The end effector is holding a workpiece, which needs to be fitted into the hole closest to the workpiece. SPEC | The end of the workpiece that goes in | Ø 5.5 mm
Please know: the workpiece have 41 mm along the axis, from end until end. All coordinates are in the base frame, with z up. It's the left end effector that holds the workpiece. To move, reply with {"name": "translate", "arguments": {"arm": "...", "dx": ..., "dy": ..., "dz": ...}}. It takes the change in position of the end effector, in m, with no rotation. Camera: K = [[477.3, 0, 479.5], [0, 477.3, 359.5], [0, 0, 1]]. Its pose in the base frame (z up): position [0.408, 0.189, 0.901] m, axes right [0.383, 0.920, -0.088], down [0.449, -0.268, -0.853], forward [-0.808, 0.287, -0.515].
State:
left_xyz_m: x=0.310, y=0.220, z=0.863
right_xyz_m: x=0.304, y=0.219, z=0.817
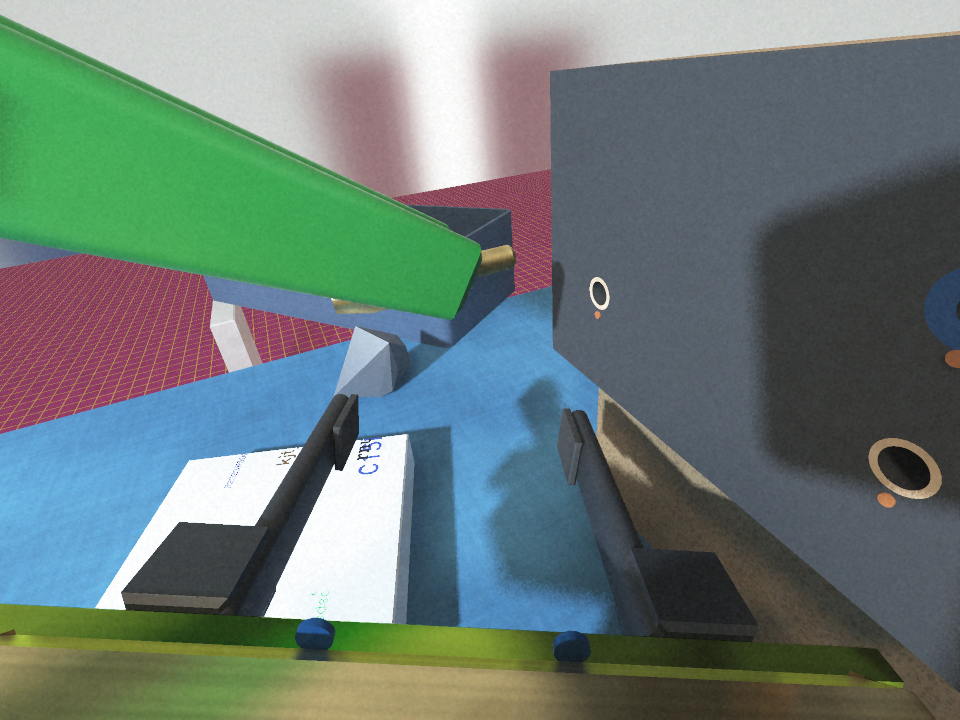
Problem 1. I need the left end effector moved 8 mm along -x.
{"name": "translate", "arguments": {"arm": "left", "dx": -0.008, "dy": 0.000, "dz": 0.000}}

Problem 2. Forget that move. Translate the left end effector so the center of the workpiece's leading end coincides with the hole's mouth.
{"name": "translate", "arguments": {"arm": "left", "dx": 0.006, "dy": 0.020, "dz": -0.012}}
